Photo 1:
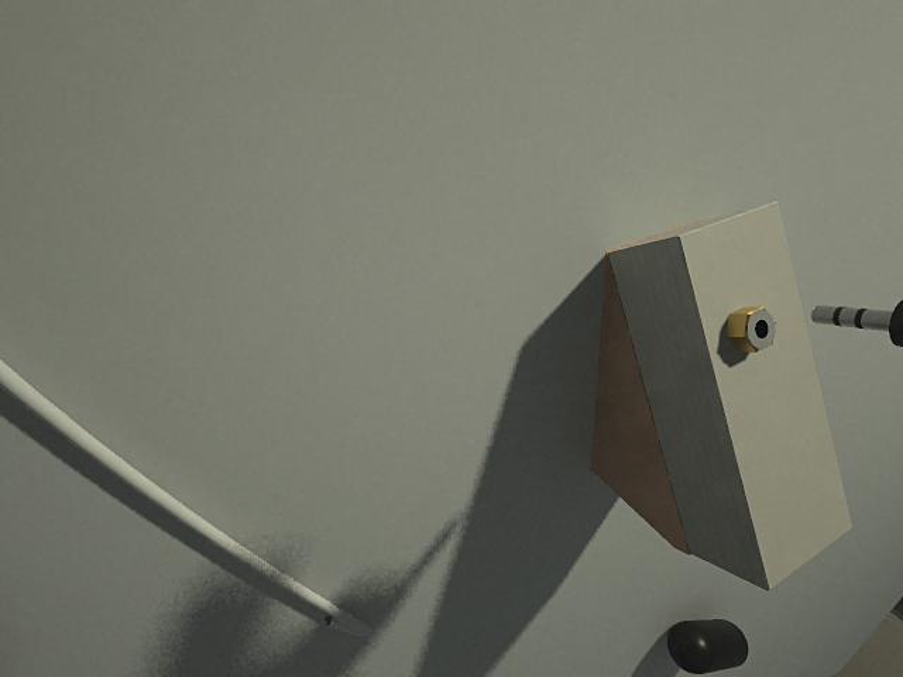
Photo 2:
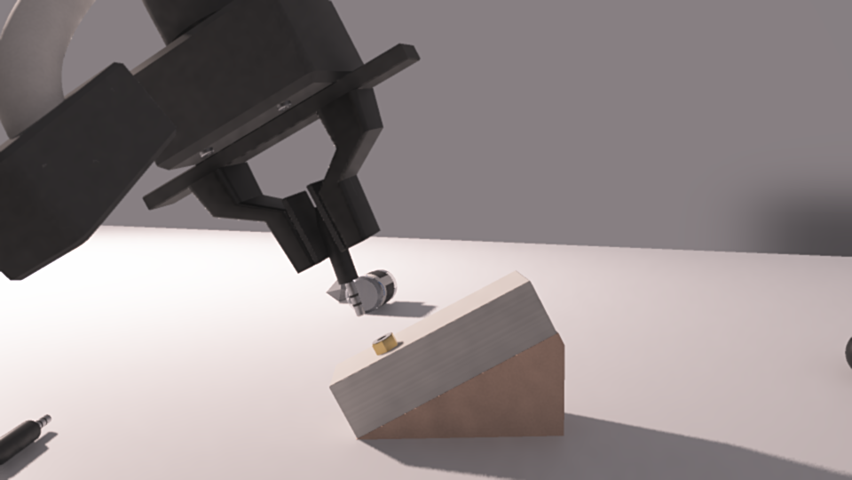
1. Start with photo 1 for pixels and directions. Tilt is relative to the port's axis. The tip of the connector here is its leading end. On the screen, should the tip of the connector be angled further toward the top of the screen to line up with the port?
No

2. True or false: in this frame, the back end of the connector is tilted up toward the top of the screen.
False

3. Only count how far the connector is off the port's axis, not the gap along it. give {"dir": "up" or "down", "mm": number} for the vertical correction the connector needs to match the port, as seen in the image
{"dir": "down", "mm": 2.7}

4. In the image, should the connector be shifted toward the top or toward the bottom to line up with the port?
Toward the bottom
